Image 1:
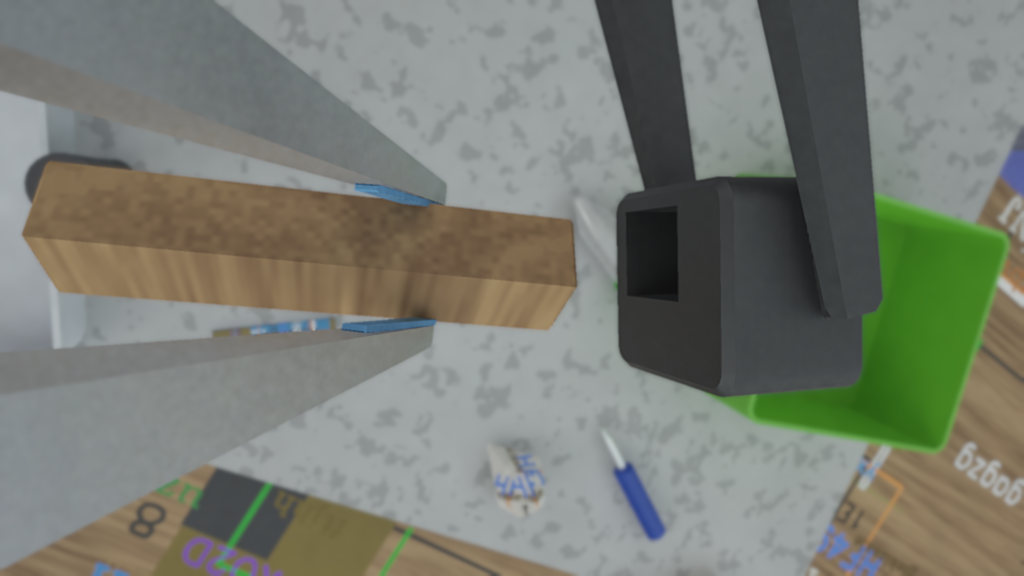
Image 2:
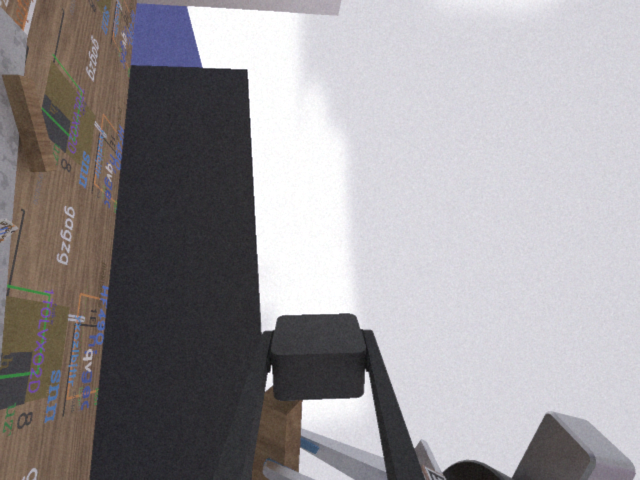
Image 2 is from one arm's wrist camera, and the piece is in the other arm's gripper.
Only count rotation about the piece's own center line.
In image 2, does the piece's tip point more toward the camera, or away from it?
Toward
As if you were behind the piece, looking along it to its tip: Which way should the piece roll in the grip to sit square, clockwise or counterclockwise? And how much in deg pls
Clockwise, 30°
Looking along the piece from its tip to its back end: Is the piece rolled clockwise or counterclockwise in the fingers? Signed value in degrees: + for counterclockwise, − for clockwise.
-30
